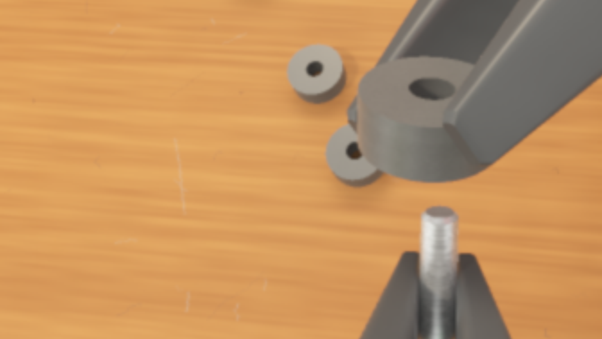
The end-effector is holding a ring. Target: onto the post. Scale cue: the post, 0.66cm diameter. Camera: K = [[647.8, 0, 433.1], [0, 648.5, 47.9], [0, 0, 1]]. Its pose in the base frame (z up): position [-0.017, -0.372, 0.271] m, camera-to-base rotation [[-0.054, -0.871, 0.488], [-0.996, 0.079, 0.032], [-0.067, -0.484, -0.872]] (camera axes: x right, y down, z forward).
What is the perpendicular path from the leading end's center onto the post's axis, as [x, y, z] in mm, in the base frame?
[-4.0, -2.3, 4.4]
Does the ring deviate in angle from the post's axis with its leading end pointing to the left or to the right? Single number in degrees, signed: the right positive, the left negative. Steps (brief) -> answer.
Leading end at [429, 141]
10 mm back along its center line: [431, 92]
If it were straight, that would be at [430, 87]
The difference has a component of 1.9 px to the right
At about 5.68 px/mm, that's 1.9 / 5.68 = 0.3 mm
Its back end leans asin(0.3 / 10) = 2° that way, so its leading end points to the left
So: -2
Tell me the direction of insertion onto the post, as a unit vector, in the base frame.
[-0.76, 0.11, -0.64]
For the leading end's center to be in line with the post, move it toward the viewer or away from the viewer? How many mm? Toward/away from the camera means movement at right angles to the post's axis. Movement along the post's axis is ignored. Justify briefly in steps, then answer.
Leading end at [429, 141], post at [440, 211]
Gap along the axis ≈ 10.8 mm
Pushed straight on, it lands at [427, 197]
Its miss has a component of 14.2 px away from the viewer
Scale that way ≈ 2.37 px/mm
Offset = 14.2 / 2.37 = 6.0 mm
So: toward, 6.0 mm
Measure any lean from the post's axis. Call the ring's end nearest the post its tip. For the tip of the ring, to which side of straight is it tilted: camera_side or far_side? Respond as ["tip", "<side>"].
["tip", "far_side"]
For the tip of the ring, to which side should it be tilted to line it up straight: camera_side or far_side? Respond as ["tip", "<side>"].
["tip", "camera_side"]
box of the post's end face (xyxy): [425, 205, 454, 218]
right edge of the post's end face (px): [454, 212]
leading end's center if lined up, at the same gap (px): [441, 152]
